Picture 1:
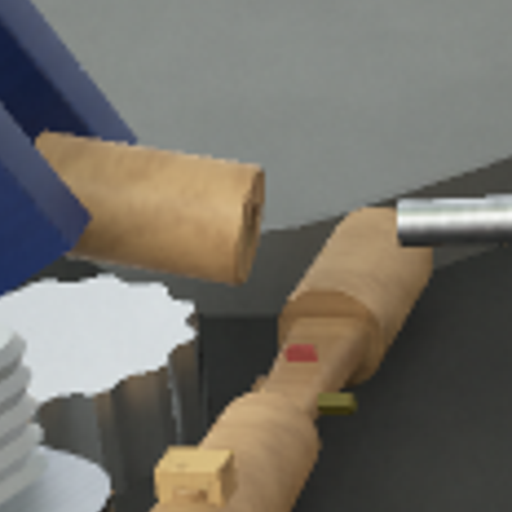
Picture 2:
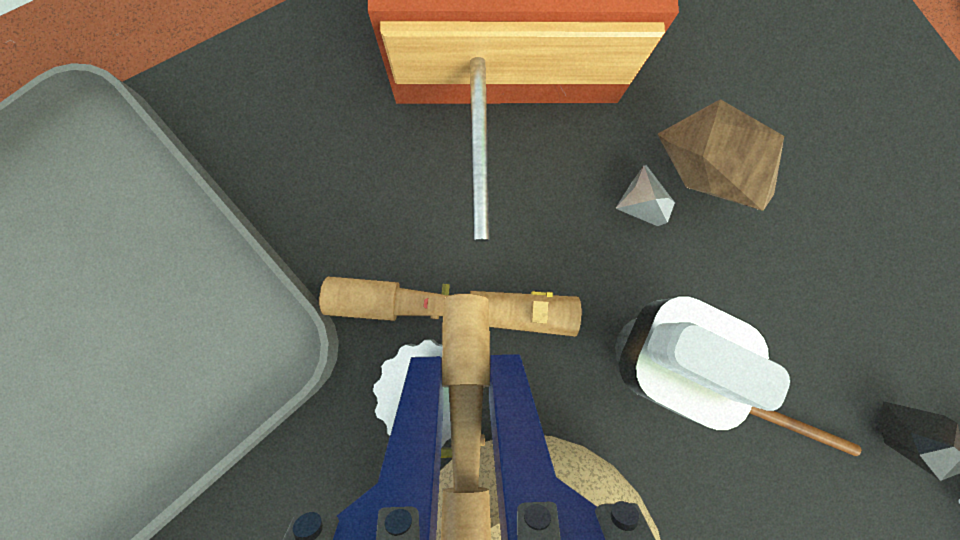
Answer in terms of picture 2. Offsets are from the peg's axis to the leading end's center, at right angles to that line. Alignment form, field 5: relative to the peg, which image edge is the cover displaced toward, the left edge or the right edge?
Left edge
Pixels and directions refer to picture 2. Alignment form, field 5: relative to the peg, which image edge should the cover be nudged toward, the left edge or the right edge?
Right edge
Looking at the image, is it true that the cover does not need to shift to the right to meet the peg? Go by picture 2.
No
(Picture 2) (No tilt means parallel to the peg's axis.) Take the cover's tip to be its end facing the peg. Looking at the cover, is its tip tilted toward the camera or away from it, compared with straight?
away
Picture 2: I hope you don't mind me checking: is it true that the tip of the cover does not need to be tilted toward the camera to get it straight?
No
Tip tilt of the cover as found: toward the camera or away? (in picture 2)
As found, the tip is tilted 12° away from the camera.
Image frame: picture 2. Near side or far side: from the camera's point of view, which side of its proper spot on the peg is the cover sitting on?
Far side
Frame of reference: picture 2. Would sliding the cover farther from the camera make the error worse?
Yes
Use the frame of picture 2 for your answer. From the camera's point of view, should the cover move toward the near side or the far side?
Toward the near side.
